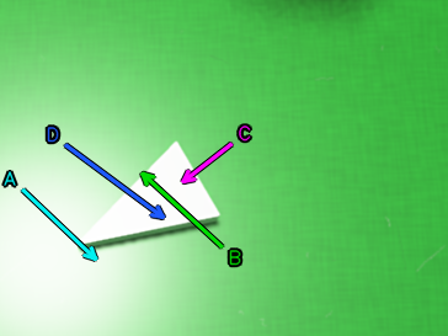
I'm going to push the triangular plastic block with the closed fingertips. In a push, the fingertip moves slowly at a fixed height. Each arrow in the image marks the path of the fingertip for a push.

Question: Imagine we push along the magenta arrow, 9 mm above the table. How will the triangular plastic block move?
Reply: It slides along with almost no turn.
